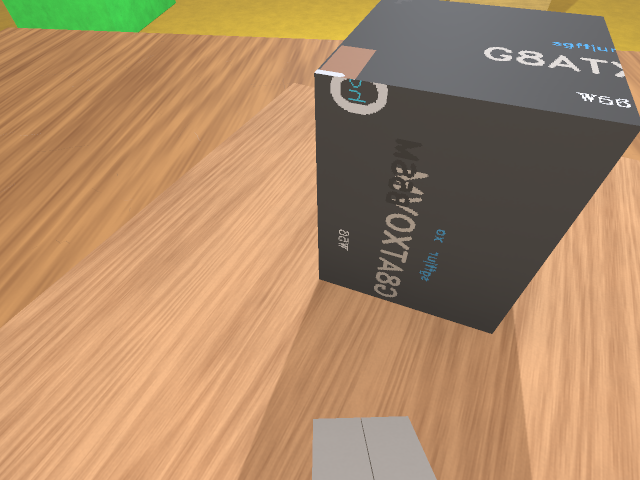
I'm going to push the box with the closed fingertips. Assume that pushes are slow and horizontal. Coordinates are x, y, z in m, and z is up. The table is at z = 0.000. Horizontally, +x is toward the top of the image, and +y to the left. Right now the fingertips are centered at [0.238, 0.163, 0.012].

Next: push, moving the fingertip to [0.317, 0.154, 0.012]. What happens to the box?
It slides, and turns clockwise by about 20° (seen from above).

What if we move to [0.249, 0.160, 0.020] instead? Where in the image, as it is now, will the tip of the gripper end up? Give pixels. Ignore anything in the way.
[368, 393]

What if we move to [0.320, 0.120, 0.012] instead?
[449, 221]

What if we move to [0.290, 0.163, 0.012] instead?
[349, 283]

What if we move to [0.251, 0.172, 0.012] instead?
[323, 394]
